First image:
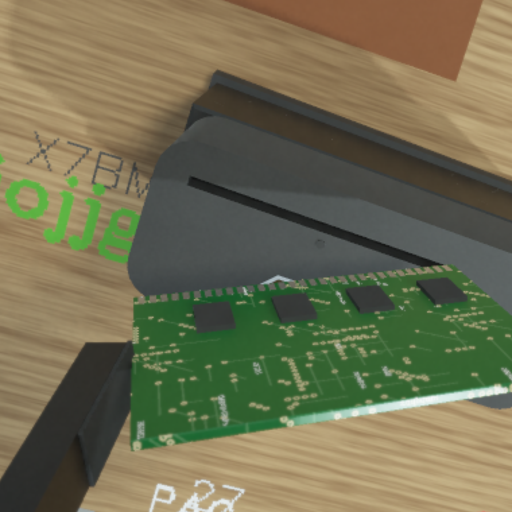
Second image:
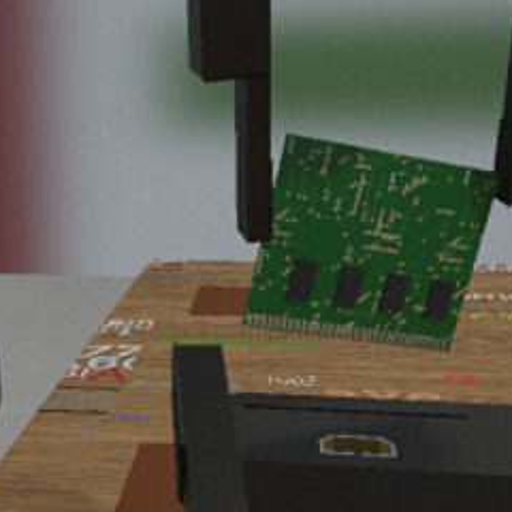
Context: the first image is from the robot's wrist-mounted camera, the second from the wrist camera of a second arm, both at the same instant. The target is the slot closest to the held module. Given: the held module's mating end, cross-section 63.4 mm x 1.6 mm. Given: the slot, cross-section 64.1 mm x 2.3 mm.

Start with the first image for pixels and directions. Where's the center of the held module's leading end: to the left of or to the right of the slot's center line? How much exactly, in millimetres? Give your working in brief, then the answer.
Leading end at (302, 283), slot at (326, 228)
Gap along the axis ≈ 25.1 mm
Pushed straight in, it lands at (308, 243)
Its miss has a component of 16.1 px to the left
Scale that way ≈ 4.43 px/mm
Offset = 16.1 / 4.43 = 3.6 mm
Answer: left, 3.6 mm

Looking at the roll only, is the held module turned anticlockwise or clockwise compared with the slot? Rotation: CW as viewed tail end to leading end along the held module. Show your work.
Across its leading end, its midline runs from (140, 300) to (447, 268)
Matched to the slot, that would run from (145, 242) to (437, 318)
So it's rolled about 21° anticlockwise
Answer: anticlockwise

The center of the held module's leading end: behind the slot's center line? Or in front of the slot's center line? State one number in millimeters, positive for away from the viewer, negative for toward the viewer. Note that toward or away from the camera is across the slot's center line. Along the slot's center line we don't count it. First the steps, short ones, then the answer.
The first image: leading end at (302, 283), slot at (326, 228)
The second image: leading end at (347, 338), slot at (353, 411)
Let g be the gap along the axis, d the offset away from the first image's camera, and s the offset to the right in the first image
s ≈ -3.6 mm
In the first image it looks 11.2 mm out along the axis: 0.3 g + 0.95 d + 0.03 s = 11.2
In the second image it looks 19.9 mm out along the axis: 0.89 g - 0.45 d + 0.13 s = 19.9
Solving: g = 24.9 mm, d = 4.0 mm
Answer: 4.0

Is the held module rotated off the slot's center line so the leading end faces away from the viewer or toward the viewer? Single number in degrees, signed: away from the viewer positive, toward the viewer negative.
3
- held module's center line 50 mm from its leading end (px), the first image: (366, 399)
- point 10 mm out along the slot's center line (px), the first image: (325, 242)
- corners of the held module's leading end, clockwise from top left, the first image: (139, 296), (447, 264), (447, 271), (140, 304)
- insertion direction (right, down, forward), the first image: [-0.07, -0.34, 0.94]
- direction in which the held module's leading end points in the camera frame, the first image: [-0.30, -0.30, 0.90]
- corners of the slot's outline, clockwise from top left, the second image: (245, 404), (465, 415), (466, 419), (244, 407)
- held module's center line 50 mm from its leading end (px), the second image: (394, 164)
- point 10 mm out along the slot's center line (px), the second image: (354, 380)
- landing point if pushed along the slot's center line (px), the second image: (344, 418)

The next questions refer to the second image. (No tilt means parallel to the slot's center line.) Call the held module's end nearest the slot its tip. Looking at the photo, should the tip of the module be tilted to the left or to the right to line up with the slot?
To the right.

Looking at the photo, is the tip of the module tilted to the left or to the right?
To the left.
